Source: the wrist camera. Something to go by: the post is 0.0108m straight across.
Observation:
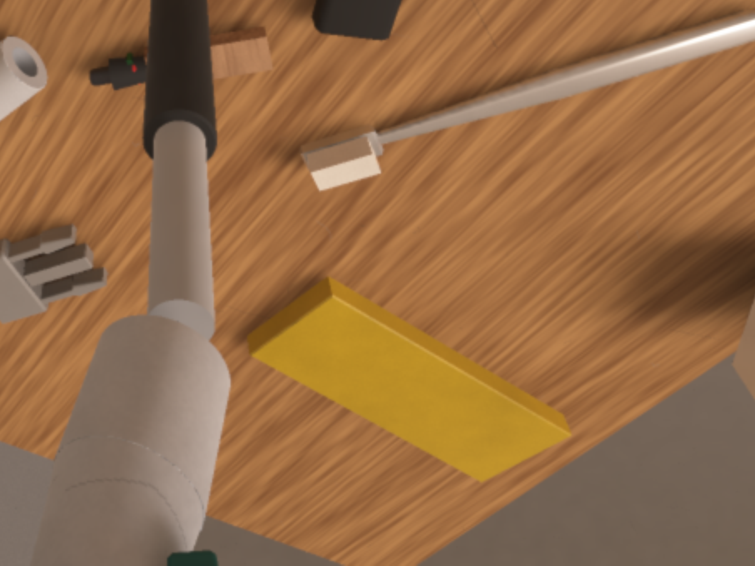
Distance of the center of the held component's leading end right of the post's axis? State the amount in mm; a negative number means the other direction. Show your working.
Leading end at (162,366), post at (180,325)
Gap along the axis ≈ 8.0 mm
Pushed straight on, it lands at (163,325)
Its miss has a component of 17.4 px left
Scale that way ≈ 6.29 px/mm
Offset = 17.4 / 6.29 = 2.8 mm
Final answer: -2.8
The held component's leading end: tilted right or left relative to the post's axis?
Right
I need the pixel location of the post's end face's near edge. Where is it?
(181,299)
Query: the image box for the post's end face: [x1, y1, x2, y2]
[147, 299, 214, 349]
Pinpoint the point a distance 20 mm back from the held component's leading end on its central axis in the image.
(129,484)
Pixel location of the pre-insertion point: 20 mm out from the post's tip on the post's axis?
(181,437)
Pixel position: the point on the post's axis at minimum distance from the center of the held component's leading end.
(181,366)
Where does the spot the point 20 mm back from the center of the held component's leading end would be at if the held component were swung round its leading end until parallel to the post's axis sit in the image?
(160,492)
